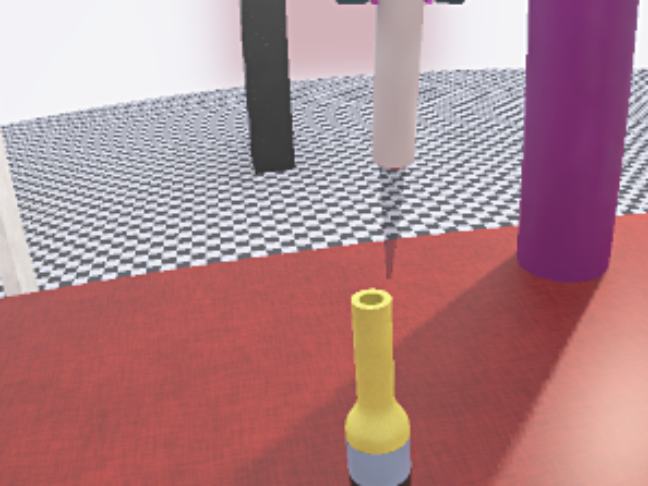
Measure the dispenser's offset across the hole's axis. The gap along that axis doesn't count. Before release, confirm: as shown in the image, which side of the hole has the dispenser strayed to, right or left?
Right
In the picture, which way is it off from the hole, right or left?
right
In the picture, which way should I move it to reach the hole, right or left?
left
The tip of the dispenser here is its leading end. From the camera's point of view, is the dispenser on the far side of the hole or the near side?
The near side
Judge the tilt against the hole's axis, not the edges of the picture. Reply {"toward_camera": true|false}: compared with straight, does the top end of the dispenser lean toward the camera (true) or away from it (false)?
{"toward_camera": true}
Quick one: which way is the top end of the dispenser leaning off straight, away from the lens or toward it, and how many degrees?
Toward the lens, 8°
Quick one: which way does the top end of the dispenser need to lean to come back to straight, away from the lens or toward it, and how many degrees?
Away from the lens, 8°
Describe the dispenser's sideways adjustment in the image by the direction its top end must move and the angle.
Left, 3°
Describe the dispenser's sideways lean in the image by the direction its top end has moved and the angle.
Right, 3°
